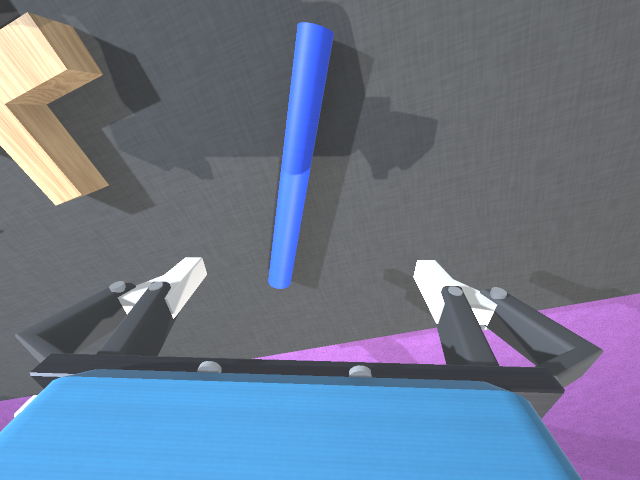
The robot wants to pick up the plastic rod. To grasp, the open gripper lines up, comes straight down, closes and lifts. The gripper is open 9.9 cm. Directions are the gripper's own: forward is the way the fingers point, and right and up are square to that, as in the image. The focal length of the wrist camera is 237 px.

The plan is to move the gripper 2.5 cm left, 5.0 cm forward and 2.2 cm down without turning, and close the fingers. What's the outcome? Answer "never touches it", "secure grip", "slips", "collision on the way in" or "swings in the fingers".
never touches it

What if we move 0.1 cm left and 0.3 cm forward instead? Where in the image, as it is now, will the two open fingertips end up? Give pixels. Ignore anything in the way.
(204, 263) and (410, 265)

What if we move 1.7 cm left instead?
(170, 265) and (378, 268)
